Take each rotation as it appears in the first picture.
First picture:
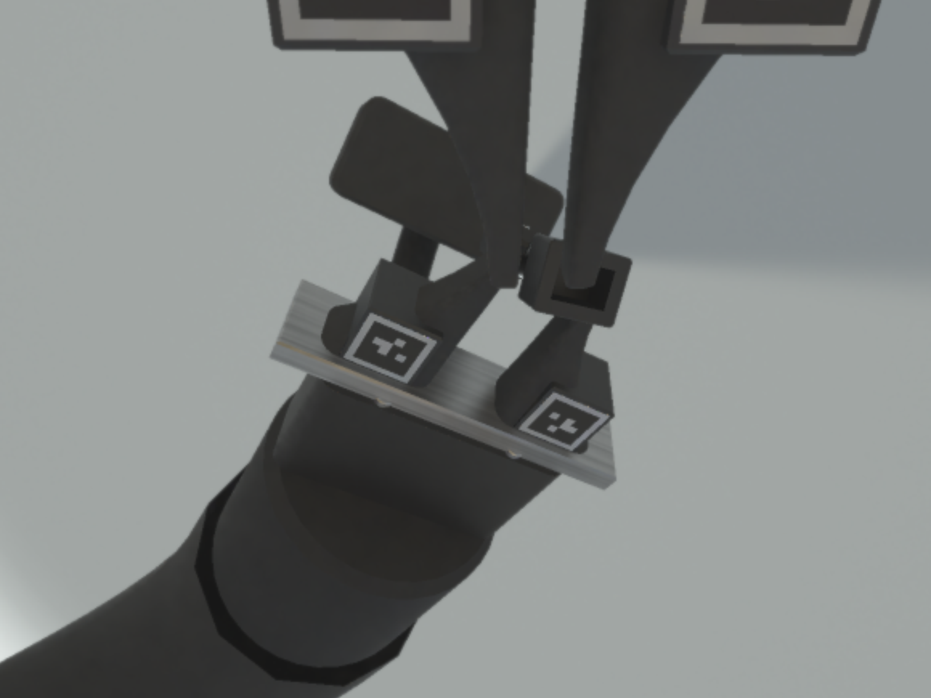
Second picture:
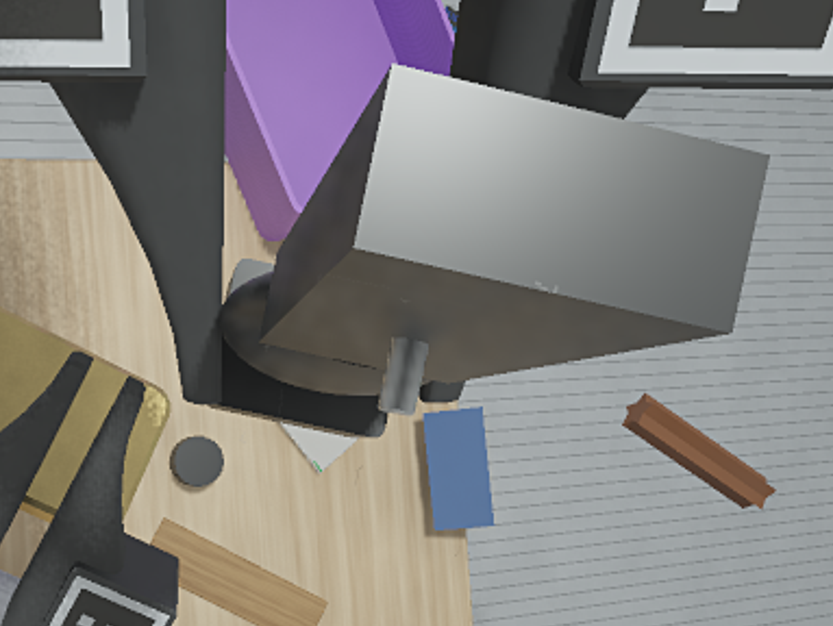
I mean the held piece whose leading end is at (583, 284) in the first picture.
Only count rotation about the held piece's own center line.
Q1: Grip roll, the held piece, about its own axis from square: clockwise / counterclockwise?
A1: Counterclockwise
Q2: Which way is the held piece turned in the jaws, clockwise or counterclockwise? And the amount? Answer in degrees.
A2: 12 deg counterclockwise
